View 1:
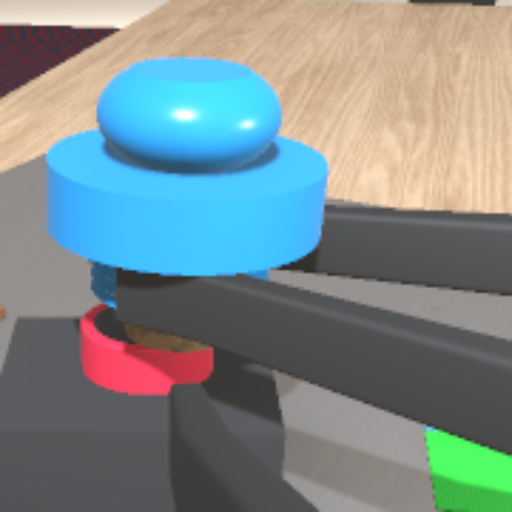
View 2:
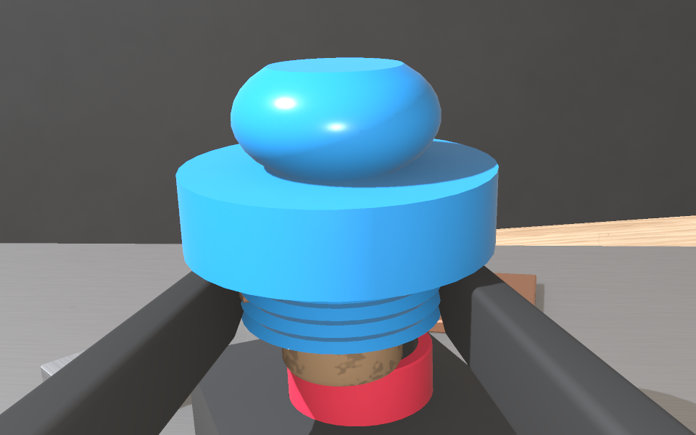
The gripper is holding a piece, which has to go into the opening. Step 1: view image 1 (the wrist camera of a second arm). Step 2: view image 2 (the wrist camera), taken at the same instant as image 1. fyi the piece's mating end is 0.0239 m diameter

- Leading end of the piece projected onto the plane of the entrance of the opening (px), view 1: (176, 332)
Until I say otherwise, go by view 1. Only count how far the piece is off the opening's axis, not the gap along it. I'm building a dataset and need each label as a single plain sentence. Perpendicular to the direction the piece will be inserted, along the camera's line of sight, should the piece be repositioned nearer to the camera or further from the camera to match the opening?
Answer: It should be repositioned further from the camera.
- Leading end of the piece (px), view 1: (176, 330)
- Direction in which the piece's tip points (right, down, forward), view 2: [0.02, 0.95, 0.30]
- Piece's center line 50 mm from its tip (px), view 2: (335, 106)
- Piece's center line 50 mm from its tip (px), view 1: (188, 106)
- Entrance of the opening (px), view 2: (358, 341)
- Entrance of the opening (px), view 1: (147, 321)
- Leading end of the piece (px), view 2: (342, 357)
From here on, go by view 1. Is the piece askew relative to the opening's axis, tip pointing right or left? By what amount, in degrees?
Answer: Left, 2°
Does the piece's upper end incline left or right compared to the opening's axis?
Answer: Right
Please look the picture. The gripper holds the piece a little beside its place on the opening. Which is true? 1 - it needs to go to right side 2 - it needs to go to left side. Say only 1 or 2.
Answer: 2
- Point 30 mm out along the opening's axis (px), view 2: (352, 202)
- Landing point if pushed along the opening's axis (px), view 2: (342, 359)
